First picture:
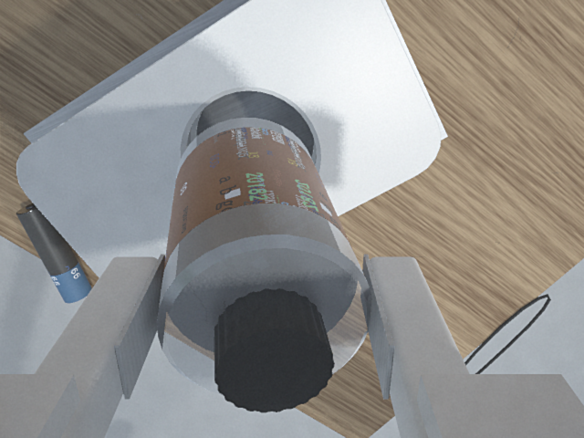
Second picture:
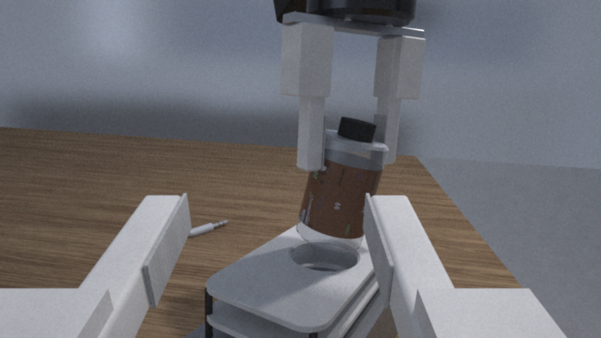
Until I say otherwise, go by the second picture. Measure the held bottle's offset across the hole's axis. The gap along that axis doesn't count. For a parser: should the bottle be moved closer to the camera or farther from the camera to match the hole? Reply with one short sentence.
It should be moved farther from the camera.
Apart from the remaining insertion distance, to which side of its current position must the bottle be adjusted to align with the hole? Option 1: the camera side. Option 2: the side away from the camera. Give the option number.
2
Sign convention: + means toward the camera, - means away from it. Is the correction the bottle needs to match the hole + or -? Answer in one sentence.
The correction is -.
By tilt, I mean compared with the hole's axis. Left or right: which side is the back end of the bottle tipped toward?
Right
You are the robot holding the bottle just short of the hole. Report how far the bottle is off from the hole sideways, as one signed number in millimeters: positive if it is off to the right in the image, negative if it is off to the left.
+1.9 mm
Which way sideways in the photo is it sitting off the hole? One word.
right
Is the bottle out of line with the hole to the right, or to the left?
right
